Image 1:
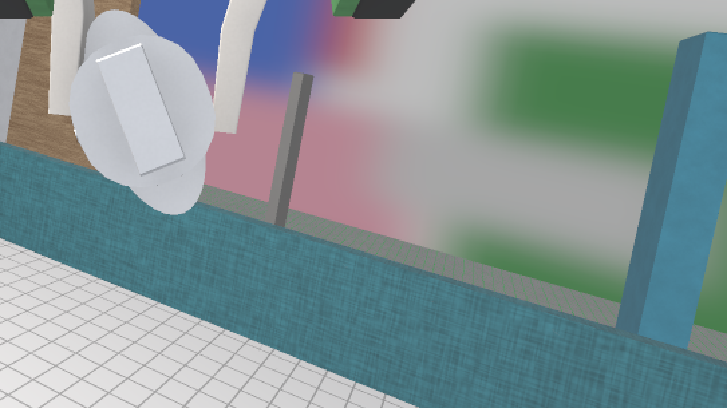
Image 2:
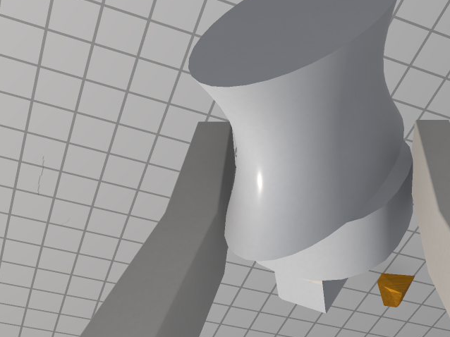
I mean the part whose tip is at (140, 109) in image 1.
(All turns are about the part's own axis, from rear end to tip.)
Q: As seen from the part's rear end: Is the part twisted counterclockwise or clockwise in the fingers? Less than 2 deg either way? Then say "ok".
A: clockwise
